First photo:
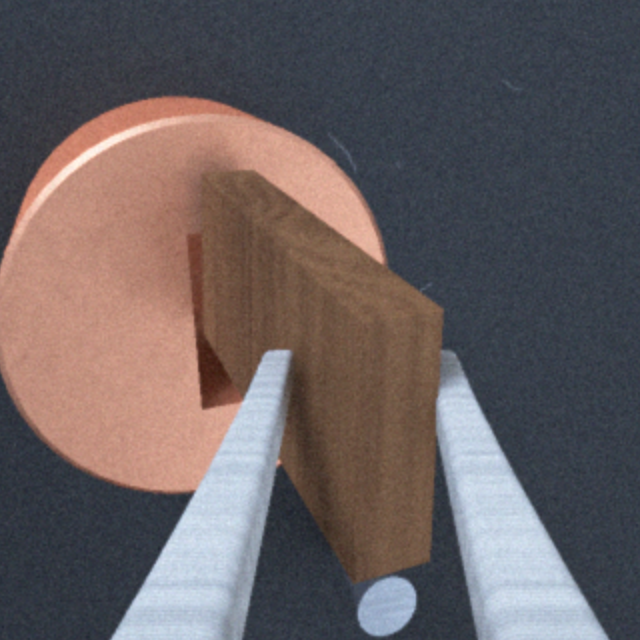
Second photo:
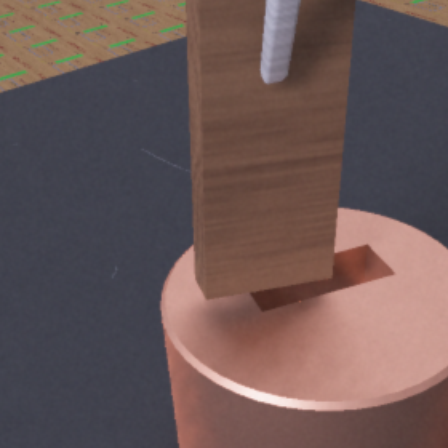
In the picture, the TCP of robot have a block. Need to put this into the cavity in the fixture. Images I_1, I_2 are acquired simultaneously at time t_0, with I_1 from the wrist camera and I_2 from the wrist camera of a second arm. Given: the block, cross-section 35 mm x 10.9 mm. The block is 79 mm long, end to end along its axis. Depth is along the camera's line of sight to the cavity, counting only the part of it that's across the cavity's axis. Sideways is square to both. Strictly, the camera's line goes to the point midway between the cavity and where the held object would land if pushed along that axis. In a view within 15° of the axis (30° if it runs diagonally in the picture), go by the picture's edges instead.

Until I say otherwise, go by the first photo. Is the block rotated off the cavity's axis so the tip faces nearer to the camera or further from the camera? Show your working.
If it were straight, the block would be seen about 18° from end-on
It's seen about 24° from end-on
Its rear end leans 24 - 18 = 6° further from the camera, so its tip points nearer to the camera
Answer: nearer
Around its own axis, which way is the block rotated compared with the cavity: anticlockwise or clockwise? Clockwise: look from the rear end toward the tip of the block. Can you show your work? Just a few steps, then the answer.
Across its tip, its midline runs from [202, 254] to [253, 249]
Matched to the cavity, that would run from [202, 255] to [252, 247]
So it's rolled about 3° clockwise
Answer: clockwise
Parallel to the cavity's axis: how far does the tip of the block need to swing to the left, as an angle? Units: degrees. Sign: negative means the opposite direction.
-3
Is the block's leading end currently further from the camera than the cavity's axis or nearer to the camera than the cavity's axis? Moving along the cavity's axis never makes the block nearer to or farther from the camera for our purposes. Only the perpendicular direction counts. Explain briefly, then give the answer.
The first photo: tip at [228, 251], cavity at [230, 318]
The second photo: tip at [263, 278], cavity at [317, 276]
Let g be the gap along the axis, d the offset away from the first photo's camera, and s the offset to the right in the first photo
s ≈ 6.9 mm
In the first photo it looks -12.3 mm out along the axis: 0.37 g + 0.93 d - 0.05 s = -12.3
In the second photo it looks -1.2 mm out along the axis: 0.79 g + 0.49 d + 0.37 s = -1.2
Solving: g = 4.3 mm, d = -14.6 mm
Answer: nearer
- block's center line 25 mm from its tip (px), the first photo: [264, 293]
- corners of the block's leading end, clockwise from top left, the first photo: [201, 172], [253, 169], [252, 325], [203, 332]
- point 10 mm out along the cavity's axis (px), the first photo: [238, 333]
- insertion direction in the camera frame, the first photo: [-0.33, -0.14, 0.93]
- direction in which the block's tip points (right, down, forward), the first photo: [-0.41, -0.20, 0.89]
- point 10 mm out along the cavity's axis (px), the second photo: [318, 246]
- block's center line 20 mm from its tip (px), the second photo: [264, 211]
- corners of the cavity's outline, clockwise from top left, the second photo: [239, 278], [367, 244], [396, 274], [262, 312]
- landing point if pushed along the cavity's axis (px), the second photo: [263, 291]
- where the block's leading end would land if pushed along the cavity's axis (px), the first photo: [224, 246]
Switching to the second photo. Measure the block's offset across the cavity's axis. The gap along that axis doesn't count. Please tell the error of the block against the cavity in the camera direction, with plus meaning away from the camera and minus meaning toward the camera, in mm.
-6.9 mm
